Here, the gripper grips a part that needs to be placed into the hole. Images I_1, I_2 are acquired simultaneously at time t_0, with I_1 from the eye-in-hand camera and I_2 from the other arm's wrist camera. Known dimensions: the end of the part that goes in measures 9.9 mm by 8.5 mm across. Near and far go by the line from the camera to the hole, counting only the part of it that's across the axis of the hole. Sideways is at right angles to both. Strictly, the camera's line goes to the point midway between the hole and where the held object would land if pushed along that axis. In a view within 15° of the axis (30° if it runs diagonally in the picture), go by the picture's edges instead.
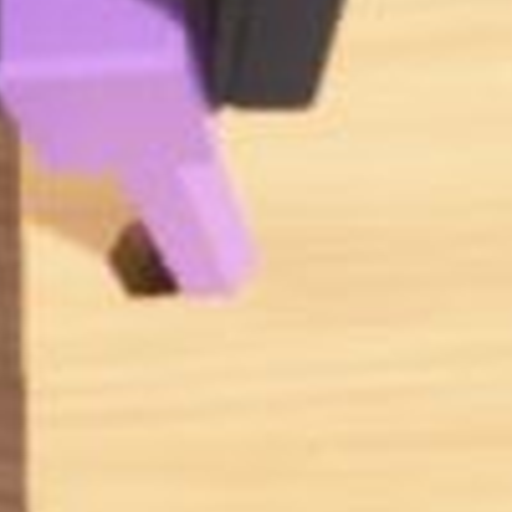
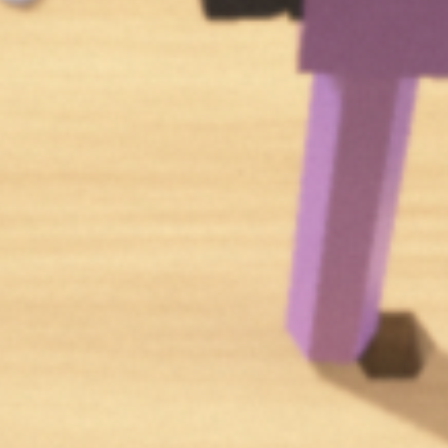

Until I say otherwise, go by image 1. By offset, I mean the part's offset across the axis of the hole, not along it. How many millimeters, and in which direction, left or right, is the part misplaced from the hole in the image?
5.9 mm, right
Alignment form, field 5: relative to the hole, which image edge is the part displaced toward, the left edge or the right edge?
Right edge
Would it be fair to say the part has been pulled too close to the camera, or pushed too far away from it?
pulled
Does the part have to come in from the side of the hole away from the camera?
No
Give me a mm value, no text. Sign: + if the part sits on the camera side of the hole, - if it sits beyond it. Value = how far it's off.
3.2
